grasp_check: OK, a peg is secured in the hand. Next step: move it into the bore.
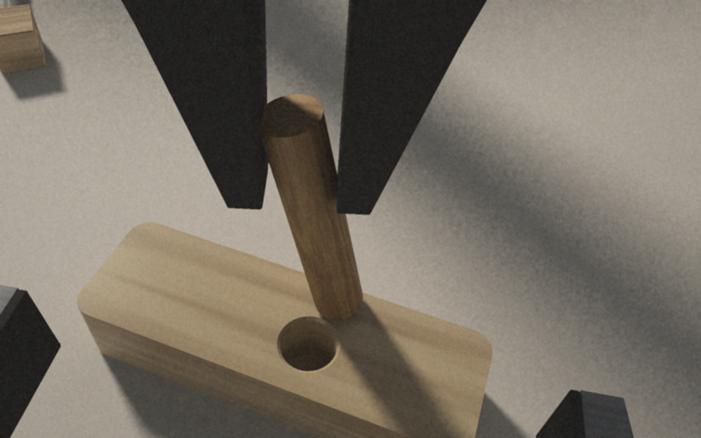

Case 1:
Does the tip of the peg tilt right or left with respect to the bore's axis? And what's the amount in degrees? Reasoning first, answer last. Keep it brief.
Tip at [338, 298]
50 mm back along its center line: [302, 162]
If it were straight, that would be at [352, 162]
The difference has a component of 49.9 px left
At about 4.87 px/mm, that's 49.9 / 4.87 = 10.2 mm
Its upper end leans asin(10.2 / 50) = 12° that way, so its tip points right
Answer: right, 12°

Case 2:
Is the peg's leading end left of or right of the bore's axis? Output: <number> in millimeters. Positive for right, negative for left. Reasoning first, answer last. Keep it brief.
Tip at [338, 298], bore at [308, 343]
Gap along the axis ≈ 2.4 mm
Pushed straight in, it lands at [338, 303]
Its miss has a component of 26.8 px right
Scale that way ≈ 3.8 px/mm
Offset = 26.8 / 3.8 = 7.1 mm
Answer: 7.1

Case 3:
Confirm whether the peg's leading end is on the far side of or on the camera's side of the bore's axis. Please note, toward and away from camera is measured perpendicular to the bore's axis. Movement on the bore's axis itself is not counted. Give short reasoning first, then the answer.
Tip at [338, 298], bore at [308, 343]
Gap along the axis ≈ 2.4 mm
Pushed straight in, it lands at [338, 303]
Its miss has a component of 41.4 px away from the camera
Scale that way ≈ 3.3 px/mm
Offset = 41.4 / 3.3 = 12.5 mm
Answer: far side

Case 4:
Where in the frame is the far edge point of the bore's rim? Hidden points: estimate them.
[310, 318]

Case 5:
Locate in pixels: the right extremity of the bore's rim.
[337, 345]

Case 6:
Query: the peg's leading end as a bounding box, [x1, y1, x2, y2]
[314, 279, 363, 319]

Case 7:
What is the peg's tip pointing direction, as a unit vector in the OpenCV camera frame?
[0.14, 0.67, 0.73]
